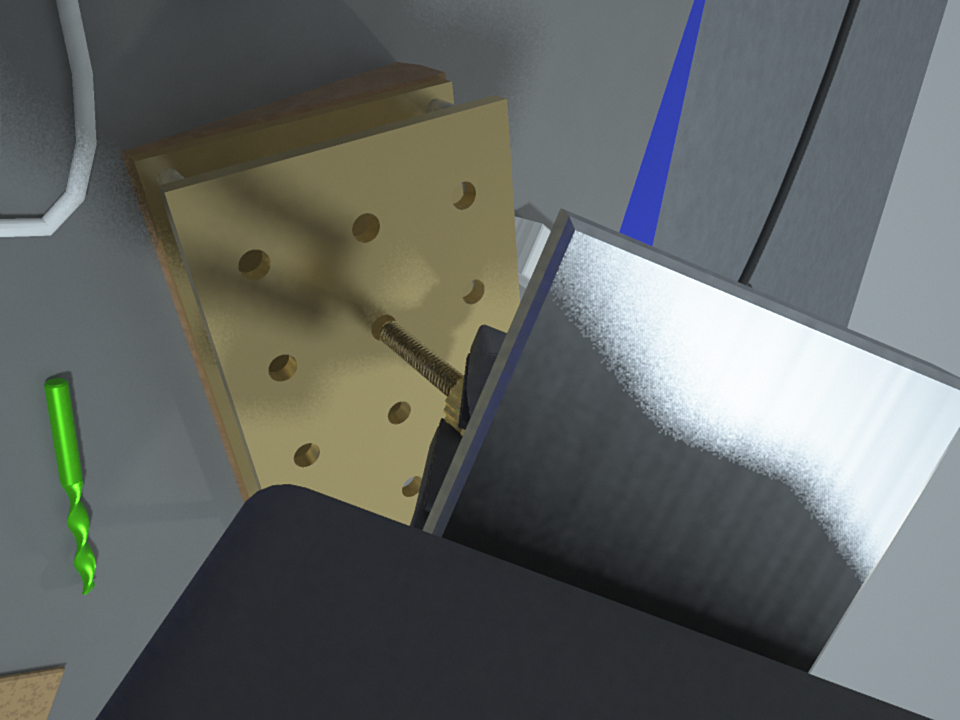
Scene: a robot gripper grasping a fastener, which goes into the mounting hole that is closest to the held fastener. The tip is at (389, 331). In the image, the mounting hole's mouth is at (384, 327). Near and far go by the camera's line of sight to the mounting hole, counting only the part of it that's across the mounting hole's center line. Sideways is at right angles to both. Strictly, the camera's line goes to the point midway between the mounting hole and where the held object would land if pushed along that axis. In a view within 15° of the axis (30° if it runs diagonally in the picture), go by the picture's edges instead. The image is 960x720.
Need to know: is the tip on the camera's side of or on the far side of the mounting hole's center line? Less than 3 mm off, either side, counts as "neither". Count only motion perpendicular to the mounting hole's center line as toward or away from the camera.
neither
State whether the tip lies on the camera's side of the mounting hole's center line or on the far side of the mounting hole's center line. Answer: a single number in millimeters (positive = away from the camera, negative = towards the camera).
0
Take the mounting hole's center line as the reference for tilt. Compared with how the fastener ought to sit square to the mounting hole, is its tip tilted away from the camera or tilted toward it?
Toward it
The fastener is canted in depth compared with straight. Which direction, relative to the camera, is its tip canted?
Toward the camera
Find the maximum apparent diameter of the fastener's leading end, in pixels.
24
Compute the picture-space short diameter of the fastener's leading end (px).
18
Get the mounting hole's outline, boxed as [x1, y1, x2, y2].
[371, 314, 396, 340]
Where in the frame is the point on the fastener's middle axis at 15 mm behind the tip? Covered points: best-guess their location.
(422, 359)
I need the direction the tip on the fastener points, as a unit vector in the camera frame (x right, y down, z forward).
[-0.59, -0.44, 0.68]
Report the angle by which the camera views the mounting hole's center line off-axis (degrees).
37
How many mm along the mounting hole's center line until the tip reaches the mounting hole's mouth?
2 mm
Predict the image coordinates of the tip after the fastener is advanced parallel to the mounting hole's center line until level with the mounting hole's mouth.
(384, 327)
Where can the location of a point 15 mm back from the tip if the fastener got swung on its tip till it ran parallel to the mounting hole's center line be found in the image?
(420, 358)
